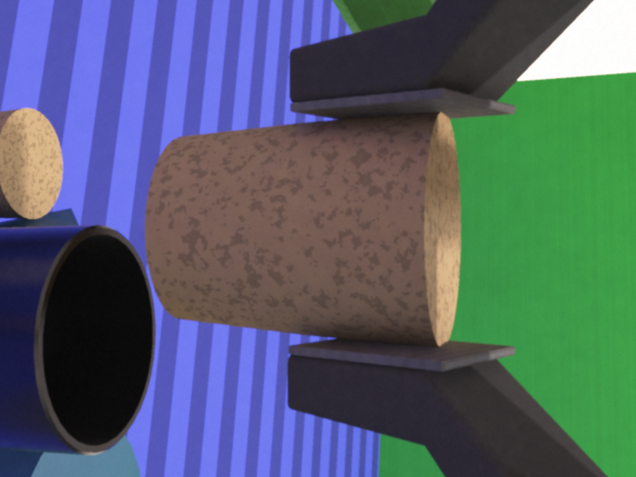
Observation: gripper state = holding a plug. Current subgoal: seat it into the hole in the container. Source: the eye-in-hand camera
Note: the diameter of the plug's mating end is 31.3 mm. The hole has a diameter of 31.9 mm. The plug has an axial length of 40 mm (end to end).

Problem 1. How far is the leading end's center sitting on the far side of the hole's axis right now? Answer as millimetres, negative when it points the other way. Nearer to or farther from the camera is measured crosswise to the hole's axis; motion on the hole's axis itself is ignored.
4.6

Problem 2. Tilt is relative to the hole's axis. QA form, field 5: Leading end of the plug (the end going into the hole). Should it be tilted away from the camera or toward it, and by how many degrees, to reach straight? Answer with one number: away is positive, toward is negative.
2°

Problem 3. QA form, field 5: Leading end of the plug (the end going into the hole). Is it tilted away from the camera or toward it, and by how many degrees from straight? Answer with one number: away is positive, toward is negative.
-2°

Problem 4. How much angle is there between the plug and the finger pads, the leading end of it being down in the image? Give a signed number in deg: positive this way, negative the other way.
0

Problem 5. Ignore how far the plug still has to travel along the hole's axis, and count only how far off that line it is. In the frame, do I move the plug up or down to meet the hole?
down

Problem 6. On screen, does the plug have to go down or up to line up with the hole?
Down

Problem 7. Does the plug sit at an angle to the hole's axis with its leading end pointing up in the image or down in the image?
Up
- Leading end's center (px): (185, 227)
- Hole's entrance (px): (103, 338)
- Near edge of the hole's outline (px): (42, 345)
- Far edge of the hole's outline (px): (152, 333)
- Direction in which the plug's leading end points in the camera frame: [-0.95, 0.00, 0.32]
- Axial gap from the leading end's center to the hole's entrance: 11.7 mm
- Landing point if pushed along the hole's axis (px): (119, 229)
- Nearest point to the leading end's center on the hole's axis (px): (171, 339)
